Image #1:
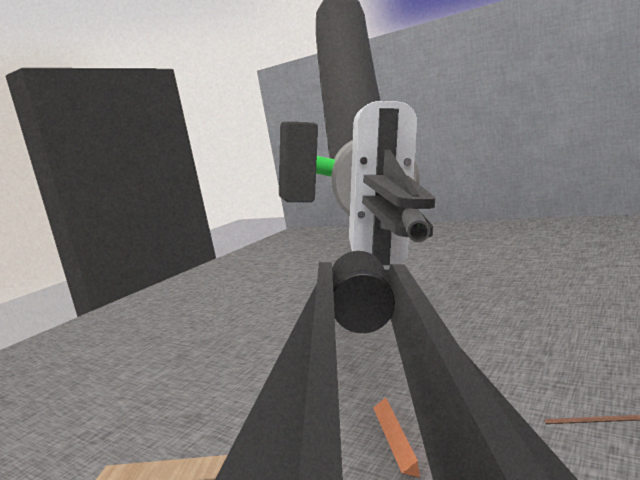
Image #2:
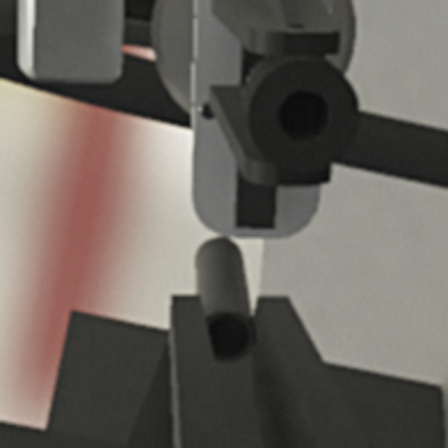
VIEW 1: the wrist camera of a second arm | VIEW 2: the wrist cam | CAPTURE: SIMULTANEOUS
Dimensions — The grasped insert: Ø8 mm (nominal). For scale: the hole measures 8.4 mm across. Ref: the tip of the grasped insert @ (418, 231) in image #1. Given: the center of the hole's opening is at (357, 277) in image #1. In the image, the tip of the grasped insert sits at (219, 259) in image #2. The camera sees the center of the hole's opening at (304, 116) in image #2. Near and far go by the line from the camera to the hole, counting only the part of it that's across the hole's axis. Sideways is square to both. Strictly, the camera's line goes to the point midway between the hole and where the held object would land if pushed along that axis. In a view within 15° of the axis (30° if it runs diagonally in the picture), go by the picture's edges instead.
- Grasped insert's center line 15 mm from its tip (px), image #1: (414, 223)
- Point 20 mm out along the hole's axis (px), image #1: (354, 259)
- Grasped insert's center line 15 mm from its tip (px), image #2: (222, 295)
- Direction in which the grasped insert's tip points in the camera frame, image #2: [0.01, -0.37, 0.93]
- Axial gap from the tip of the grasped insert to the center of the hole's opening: 0.012 m
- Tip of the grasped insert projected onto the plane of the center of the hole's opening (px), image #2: (218, 240)
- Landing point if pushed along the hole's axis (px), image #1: (425, 240)
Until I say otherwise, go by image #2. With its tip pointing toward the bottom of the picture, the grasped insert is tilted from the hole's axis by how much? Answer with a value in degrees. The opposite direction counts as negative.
-5
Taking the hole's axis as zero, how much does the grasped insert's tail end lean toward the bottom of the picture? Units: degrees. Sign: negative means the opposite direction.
5
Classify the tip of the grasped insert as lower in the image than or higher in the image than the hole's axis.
Lower
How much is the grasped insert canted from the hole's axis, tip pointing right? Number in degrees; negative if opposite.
-1
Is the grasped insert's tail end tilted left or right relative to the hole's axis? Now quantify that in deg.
1° right
